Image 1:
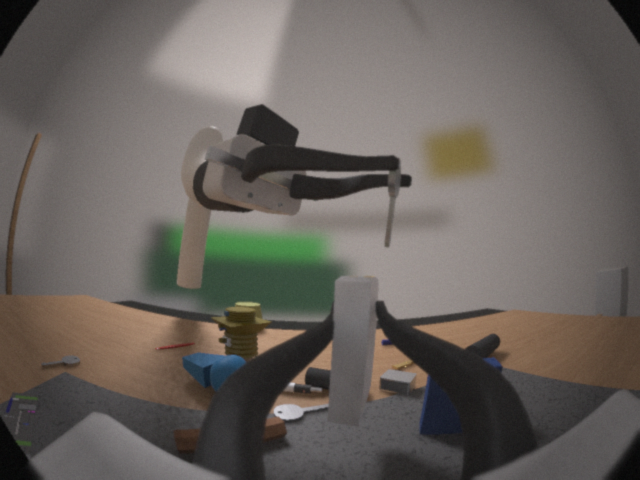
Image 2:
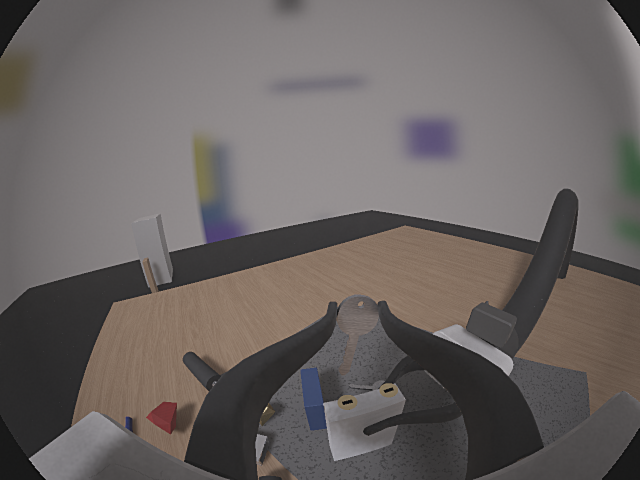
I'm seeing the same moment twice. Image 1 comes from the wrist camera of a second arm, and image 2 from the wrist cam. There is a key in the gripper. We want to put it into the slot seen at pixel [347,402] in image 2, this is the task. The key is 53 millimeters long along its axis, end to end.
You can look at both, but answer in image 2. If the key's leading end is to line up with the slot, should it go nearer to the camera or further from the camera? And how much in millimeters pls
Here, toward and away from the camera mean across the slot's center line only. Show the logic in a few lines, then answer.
Image 2: leading end at [342, 374], slot at [347, 402]
Image 1: leading end at [386, 247], slot at [368, 276]
Let g be the gap along the axis, d the offset away from image 2's camera, and s the offset to the right in image 2
s ≈ -2.6 mm
In image 2 it looks 18.3 mm out along the axis: 0.56 g + 0.83 d + 0.01 s = 18.3
In image 1 it looks 17.3 mm out along the axis: 1.0 g - 0.01 s = 17.3
Solving: g = 17.3 mm, d = 10.4 mm
Final answer: Nearer, 10.4 mm
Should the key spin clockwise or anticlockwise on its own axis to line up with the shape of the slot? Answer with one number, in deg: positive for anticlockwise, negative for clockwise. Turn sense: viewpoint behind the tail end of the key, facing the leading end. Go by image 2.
7
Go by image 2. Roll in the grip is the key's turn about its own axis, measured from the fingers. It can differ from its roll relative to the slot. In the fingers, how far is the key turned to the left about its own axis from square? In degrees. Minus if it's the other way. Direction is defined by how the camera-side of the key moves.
-12
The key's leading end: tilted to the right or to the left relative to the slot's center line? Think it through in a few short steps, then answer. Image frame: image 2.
Leading end at [342, 374]
50 mm back along its center line: [361, 300]
If it were straight, that would be at [339, 307]
The difference has a component of 23.0 px to the right
At about 1.92 px/mm, that's 23.0 / 1.92 = 12.0 mm
Its tail end leans asin(12.0 / 50) = 14° that way, so its leading end points to the left
Final answer: Left
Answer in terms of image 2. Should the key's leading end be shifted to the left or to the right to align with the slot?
Right
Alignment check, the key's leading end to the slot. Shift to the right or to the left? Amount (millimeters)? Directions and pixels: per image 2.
Right, 2.6 mm
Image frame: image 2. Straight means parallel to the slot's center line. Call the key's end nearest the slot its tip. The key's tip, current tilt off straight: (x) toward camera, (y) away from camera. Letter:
x
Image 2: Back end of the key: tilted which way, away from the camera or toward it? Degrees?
Away from the camera, 13°
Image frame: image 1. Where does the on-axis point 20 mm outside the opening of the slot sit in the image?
[369, 242]
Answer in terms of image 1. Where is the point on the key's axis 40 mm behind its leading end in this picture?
[395, 179]
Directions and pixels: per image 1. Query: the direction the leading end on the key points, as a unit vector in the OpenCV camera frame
[-0.10, 0.98, 0.17]
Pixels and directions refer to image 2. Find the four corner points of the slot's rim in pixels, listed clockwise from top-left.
[341, 401], [351, 399], [353, 402], [342, 405]
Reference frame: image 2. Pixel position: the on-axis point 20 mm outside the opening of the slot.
[347, 383]
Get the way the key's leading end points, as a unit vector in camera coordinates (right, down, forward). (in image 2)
[-0.18, 0.98, 0.04]
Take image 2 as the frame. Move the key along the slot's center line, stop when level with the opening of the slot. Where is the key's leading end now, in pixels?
[343, 390]
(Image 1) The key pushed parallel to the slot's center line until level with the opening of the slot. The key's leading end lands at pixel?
[386, 276]
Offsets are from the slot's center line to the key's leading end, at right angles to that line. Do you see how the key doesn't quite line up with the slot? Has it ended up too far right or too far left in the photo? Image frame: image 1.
It's ended up too far right.
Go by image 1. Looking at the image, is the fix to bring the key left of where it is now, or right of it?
The fix is to bring it left.
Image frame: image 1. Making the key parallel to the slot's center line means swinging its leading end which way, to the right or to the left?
Right
